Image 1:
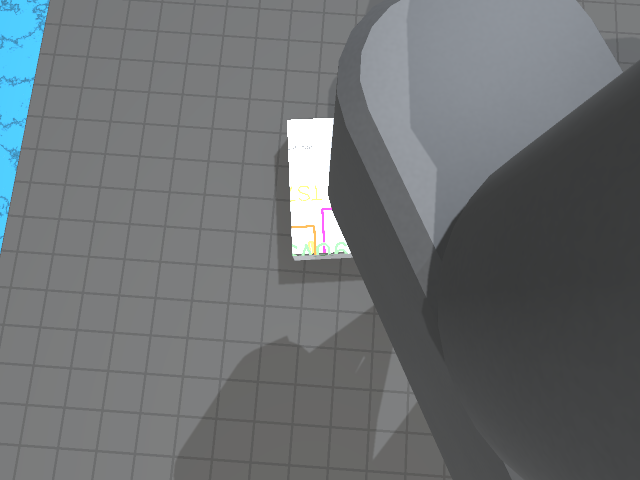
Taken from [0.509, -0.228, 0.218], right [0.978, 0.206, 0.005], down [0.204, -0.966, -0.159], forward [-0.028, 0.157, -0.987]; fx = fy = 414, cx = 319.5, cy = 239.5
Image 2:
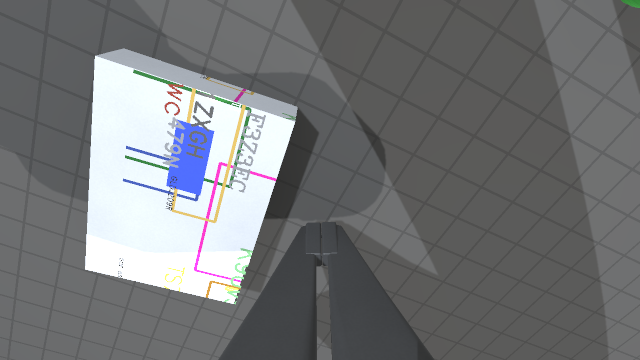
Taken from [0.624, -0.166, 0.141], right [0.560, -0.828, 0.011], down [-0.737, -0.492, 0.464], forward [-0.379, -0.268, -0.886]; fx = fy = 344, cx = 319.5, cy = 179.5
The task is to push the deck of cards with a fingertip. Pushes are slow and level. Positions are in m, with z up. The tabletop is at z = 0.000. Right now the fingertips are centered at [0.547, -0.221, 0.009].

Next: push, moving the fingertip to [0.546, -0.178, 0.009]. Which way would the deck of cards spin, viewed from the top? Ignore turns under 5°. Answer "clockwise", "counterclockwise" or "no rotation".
counterclockwise
